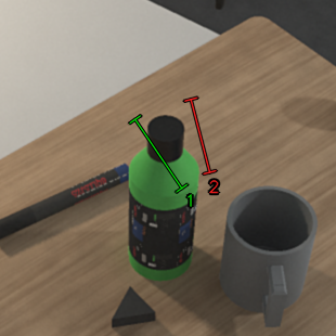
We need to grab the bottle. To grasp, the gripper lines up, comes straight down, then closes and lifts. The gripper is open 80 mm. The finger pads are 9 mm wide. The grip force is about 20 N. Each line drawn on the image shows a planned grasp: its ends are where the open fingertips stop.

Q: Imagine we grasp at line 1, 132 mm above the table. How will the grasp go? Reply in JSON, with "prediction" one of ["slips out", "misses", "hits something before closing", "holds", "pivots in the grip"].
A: {"prediction": "holds"}
